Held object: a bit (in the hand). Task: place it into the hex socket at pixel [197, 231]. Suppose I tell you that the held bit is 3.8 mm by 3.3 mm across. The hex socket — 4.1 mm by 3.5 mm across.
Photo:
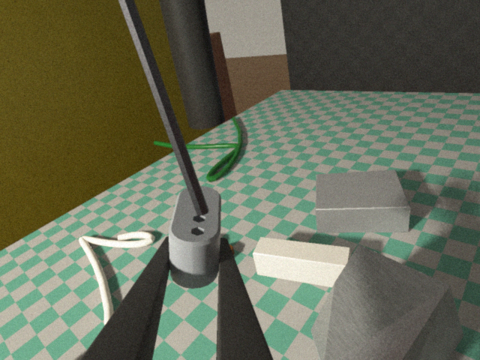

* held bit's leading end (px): [203, 213]
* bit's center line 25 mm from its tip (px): [173, 129]
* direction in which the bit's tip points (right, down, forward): [0.30, 0.93, 0.21]
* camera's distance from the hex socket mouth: 8.9 cm
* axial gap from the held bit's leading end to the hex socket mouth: 2.6 mm
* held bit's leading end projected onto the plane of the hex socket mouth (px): [203, 221]

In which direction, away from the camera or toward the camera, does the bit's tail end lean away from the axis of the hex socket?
away

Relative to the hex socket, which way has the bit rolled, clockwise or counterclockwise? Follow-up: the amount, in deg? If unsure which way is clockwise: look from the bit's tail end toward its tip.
Can't tell exactly from this view: probably between 22° clockwise and 7° counterclockwise. I'd look again from closer, or from another side.

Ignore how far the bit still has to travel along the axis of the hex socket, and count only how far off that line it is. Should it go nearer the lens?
Yes

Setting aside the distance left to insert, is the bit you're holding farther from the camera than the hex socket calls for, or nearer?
Farther
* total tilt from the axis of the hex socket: 26°
